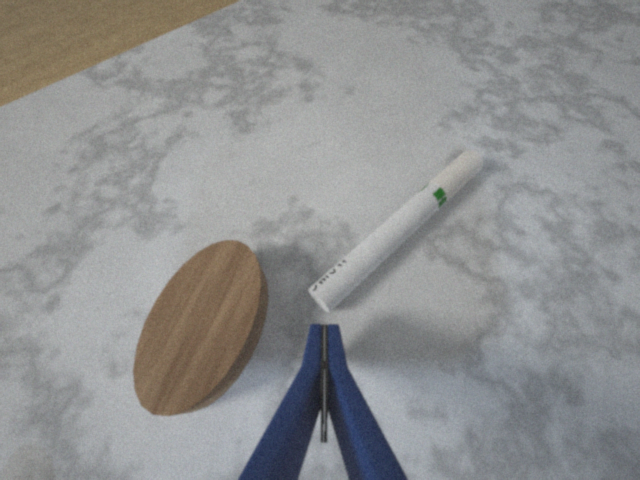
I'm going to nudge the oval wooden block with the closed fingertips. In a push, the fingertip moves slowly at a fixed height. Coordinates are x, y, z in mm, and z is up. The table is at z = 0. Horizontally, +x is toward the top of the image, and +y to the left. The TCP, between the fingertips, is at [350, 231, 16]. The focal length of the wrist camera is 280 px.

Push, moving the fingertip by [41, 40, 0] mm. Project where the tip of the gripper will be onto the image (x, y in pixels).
[248, 261]

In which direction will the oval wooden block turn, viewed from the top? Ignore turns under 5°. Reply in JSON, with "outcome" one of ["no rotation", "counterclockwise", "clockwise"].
{"outcome": "counterclockwise"}
